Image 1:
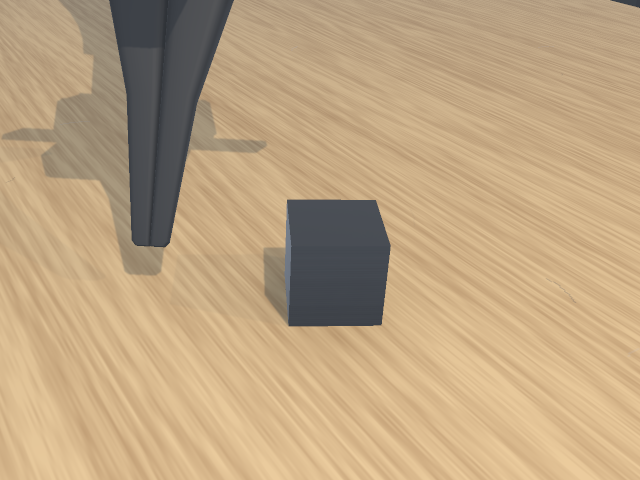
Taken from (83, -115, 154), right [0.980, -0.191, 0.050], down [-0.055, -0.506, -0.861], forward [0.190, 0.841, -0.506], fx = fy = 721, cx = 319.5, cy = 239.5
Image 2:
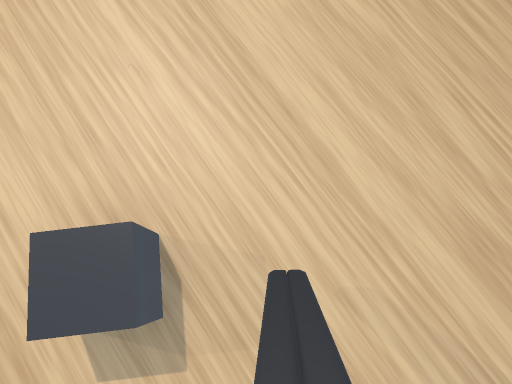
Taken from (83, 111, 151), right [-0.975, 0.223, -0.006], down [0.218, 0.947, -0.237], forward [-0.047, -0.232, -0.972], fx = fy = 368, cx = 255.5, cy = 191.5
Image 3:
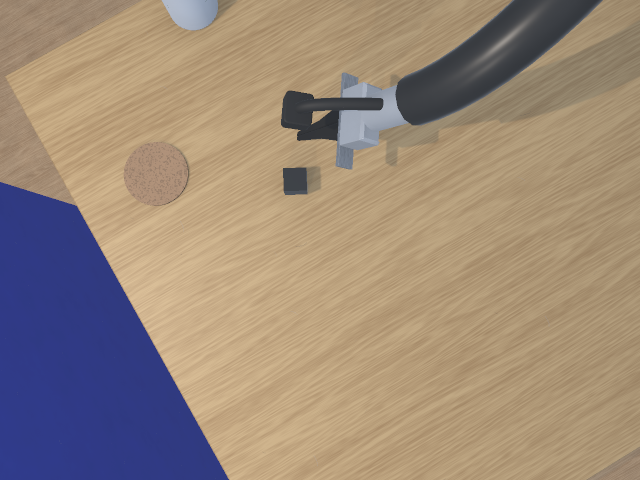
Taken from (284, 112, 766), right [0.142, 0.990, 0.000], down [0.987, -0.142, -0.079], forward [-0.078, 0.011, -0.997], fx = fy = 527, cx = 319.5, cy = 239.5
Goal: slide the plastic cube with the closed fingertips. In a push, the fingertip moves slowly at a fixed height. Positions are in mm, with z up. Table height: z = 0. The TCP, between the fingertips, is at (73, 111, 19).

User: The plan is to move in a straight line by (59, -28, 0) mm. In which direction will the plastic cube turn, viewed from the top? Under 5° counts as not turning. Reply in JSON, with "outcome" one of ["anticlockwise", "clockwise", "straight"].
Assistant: {"outcome": "anticlockwise"}

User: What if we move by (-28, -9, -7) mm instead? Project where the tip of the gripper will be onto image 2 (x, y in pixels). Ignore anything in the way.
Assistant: (352, 233)

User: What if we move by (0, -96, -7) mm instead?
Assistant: (230, 49)

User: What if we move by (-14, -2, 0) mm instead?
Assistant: (323, 259)
